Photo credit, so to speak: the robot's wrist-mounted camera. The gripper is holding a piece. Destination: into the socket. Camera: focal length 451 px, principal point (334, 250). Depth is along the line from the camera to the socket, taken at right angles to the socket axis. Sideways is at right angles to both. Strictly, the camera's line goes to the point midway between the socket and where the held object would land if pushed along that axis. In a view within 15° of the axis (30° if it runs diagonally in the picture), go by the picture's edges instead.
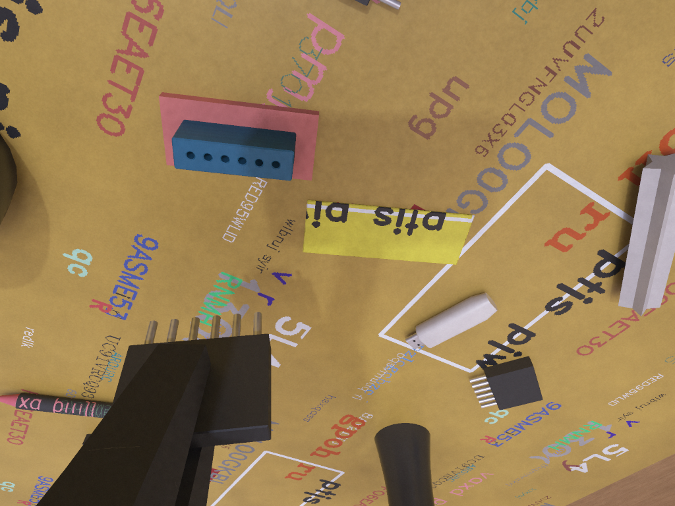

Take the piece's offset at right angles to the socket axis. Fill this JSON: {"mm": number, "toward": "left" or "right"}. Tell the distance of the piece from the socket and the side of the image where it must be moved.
{"mm": 5.6, "toward": "left"}
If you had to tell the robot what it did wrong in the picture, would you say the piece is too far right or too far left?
I'd say it's too far right.
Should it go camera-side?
Yes.
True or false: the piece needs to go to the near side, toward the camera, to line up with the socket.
True
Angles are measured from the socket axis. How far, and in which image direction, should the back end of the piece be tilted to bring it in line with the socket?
6° to the left
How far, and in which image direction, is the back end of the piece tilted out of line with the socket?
6° to the right
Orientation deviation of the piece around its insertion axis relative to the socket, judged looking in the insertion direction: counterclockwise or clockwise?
counterclockwise
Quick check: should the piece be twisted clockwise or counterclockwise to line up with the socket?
clockwise
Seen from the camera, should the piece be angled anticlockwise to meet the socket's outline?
No
